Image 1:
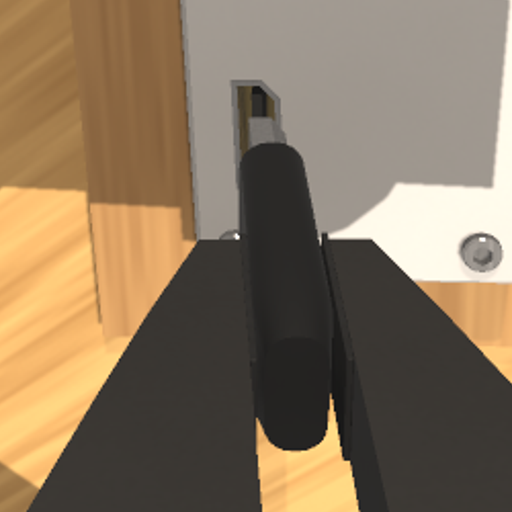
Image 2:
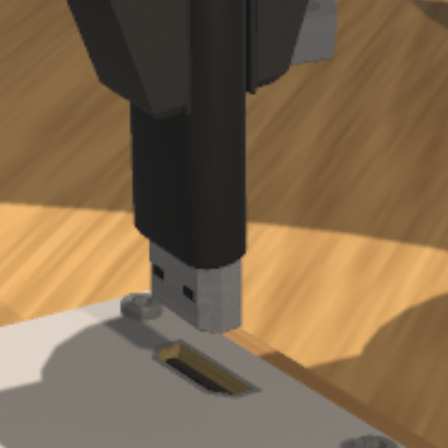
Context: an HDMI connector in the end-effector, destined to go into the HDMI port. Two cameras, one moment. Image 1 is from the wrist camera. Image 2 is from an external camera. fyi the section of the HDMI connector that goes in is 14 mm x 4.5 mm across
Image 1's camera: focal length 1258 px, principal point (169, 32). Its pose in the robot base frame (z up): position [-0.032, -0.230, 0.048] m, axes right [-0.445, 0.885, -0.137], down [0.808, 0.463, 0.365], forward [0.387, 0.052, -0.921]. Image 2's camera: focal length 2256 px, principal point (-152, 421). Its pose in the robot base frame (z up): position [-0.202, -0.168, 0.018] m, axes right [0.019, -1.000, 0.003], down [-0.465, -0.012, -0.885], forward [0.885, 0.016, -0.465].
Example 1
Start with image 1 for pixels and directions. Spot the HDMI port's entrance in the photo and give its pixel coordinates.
(257, 135)
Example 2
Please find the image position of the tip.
(266, 168)
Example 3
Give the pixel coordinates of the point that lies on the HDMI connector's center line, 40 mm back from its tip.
(291, 356)
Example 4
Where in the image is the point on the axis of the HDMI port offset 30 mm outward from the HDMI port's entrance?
(237, 257)
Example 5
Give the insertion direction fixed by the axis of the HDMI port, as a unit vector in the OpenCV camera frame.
[0.14, -0.37, 0.92]
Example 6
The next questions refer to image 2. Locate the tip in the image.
(190, 309)
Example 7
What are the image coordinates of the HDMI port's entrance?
(199, 370)
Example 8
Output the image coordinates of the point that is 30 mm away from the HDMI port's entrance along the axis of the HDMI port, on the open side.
(220, 129)
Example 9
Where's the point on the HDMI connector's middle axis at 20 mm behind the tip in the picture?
(187, 152)
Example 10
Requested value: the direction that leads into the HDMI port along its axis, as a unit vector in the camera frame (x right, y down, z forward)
[0.00, 0.89, 0.46]
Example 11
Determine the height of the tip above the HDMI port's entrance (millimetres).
8 mm
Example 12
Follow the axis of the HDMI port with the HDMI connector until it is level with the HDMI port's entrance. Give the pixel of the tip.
(185, 371)
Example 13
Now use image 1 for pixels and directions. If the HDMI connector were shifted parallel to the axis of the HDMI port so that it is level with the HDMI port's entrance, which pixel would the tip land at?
(270, 139)
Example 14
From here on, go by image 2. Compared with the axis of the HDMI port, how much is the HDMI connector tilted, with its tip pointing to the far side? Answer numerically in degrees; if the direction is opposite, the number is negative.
5
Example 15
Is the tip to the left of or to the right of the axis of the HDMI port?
left
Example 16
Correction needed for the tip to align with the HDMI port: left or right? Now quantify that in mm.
right, 2 mm
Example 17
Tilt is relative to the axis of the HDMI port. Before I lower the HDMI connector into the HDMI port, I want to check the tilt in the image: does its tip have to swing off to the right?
No
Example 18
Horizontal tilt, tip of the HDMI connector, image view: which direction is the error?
Right
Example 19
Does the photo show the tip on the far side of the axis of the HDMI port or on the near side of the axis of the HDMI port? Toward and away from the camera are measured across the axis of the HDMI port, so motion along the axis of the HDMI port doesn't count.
near side
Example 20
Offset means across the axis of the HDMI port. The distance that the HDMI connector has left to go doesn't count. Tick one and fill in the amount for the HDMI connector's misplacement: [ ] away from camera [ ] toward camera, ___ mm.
Toward camera, 1 mm
